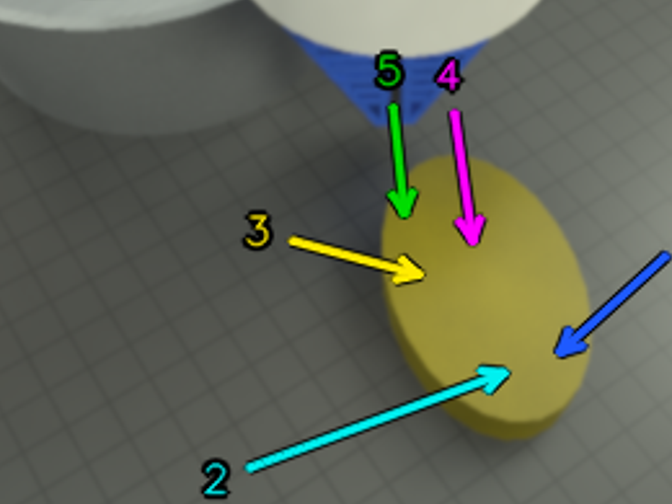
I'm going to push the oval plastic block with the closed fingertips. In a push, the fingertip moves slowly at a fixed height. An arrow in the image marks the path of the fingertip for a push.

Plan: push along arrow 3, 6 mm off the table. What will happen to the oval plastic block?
It slides along with almost no turn.
